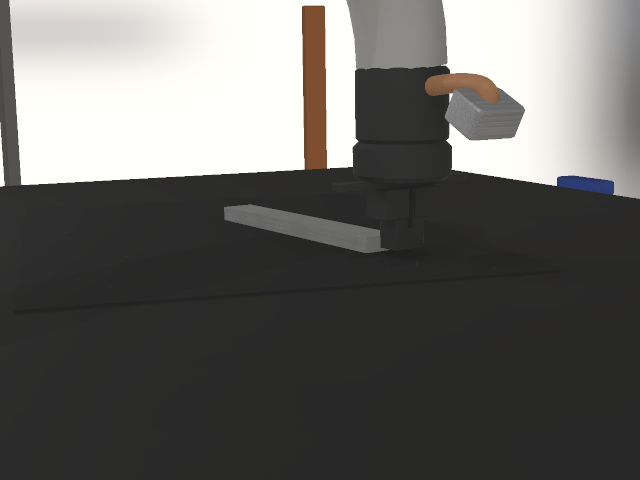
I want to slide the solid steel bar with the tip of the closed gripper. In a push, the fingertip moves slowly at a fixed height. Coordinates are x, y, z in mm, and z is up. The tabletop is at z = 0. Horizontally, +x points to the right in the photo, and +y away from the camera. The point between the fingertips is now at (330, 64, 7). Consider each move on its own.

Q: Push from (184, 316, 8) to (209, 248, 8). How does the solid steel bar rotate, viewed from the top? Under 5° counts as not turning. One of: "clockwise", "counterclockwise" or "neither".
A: neither

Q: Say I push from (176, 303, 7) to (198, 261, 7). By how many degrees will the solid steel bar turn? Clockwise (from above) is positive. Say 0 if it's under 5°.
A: 0

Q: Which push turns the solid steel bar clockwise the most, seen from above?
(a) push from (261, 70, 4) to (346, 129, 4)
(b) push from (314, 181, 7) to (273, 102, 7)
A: (b)

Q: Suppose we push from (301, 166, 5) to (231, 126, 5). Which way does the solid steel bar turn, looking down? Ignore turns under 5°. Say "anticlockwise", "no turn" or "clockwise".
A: clockwise
